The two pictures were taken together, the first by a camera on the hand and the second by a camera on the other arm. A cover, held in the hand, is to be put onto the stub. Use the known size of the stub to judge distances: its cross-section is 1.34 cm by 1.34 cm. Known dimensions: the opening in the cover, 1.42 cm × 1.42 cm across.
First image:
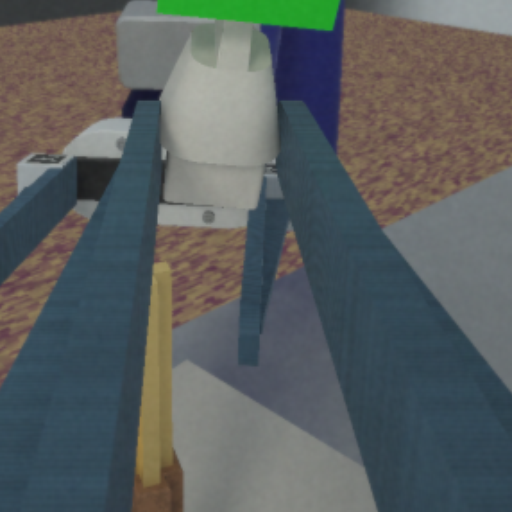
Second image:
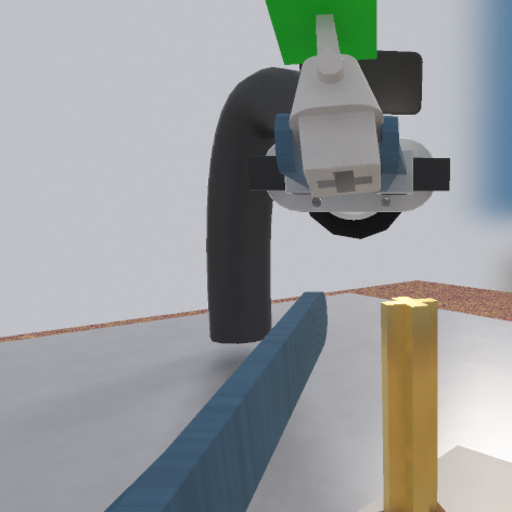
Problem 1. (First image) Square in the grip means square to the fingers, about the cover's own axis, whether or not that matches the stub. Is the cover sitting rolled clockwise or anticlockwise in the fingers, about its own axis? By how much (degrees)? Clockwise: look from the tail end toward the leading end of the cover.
1° clockwise

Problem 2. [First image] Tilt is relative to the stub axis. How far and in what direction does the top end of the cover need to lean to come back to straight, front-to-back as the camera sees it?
19° away from the camera

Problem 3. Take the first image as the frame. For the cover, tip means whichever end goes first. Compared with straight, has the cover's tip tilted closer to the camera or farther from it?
Farther from the camera.

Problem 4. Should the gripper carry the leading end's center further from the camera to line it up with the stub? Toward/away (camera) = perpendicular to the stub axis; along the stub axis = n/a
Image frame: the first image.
yes

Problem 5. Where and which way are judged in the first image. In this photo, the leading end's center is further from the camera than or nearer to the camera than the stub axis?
nearer

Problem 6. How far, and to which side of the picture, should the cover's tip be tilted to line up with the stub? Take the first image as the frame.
5° to the right

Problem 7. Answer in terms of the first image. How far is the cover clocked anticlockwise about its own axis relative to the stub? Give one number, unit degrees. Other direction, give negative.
-18

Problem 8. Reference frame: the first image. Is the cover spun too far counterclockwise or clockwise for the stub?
Clockwise

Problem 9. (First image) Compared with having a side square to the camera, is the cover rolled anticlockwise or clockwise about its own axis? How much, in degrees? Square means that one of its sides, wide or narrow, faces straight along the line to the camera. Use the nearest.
7° anticlockwise
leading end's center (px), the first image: (210, 175)
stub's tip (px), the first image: (141, 270)
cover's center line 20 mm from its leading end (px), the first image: (222, 95)
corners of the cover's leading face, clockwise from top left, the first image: (166, 142), (252, 150), (257, 211), (162, 202)
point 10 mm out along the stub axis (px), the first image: (140, 231)
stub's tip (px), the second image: (409, 301)
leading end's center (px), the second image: (344, 182)
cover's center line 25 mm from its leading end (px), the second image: (334, 93)
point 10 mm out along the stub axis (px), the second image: (409, 260)
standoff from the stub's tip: 0.0293 m
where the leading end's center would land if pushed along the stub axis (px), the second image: (347, 294)
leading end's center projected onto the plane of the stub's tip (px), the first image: (208, 300)

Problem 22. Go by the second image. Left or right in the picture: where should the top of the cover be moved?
Right

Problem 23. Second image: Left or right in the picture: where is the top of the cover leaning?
Left
